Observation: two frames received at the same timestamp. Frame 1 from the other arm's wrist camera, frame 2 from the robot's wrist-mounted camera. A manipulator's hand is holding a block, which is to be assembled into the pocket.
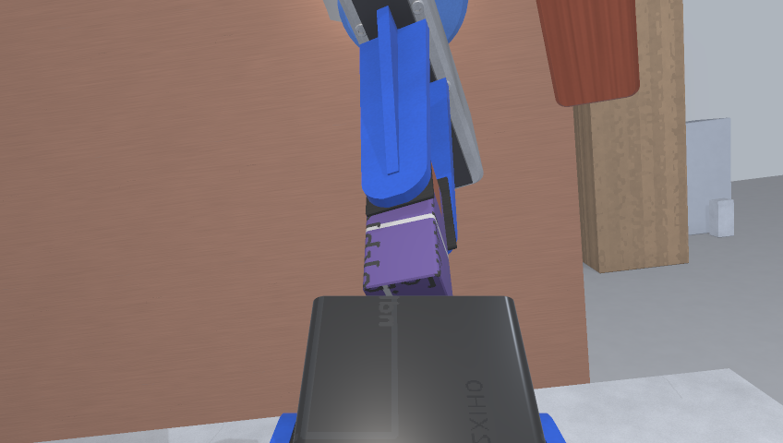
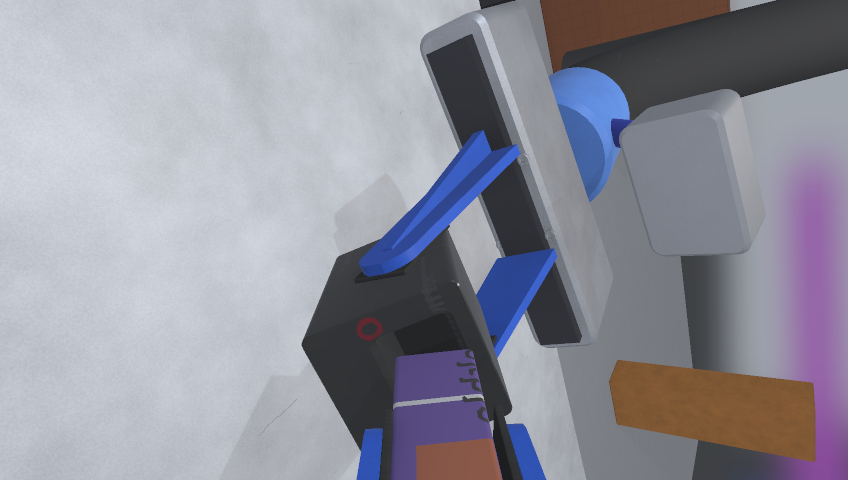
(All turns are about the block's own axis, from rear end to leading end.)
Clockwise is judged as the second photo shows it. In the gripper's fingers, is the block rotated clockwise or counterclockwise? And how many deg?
Counterclockwise, 5°
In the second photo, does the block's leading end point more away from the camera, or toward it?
Away
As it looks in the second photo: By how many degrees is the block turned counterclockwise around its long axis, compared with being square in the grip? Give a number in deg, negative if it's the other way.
5
